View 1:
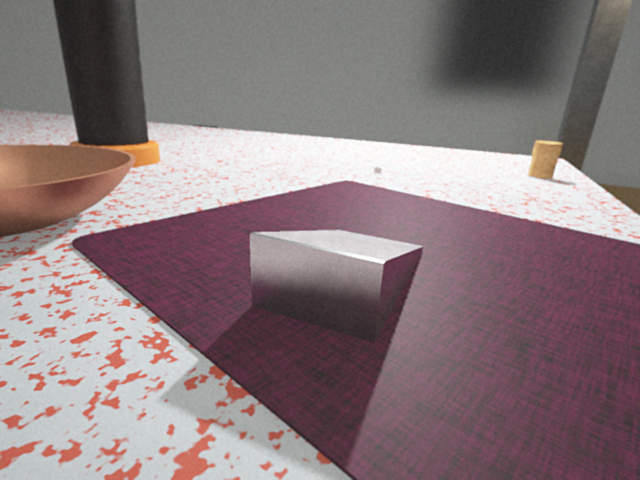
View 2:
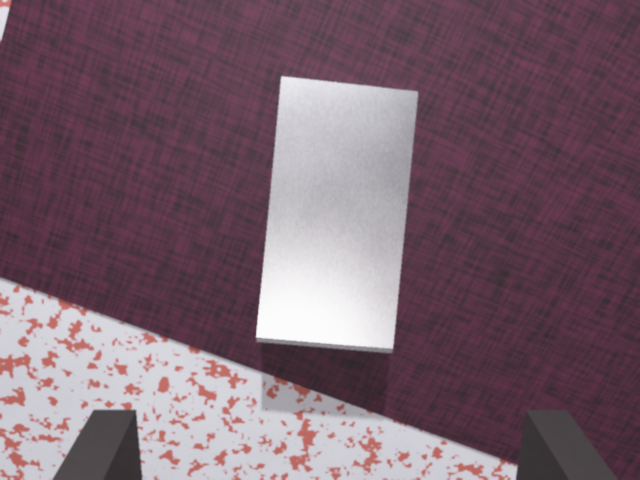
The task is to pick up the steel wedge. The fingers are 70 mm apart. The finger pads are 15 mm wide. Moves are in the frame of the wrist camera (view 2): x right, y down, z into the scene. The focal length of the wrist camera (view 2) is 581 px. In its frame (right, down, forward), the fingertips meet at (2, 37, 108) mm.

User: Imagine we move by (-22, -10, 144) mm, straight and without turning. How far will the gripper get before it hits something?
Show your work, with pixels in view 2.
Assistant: Path of the gripper's tip: (331, 441) to (273, 303)
Height above the table: 131 mm to -10 mm
After 106 mm, a finger hits the steel wedge at (379, 339).
Answer: About 106 mm
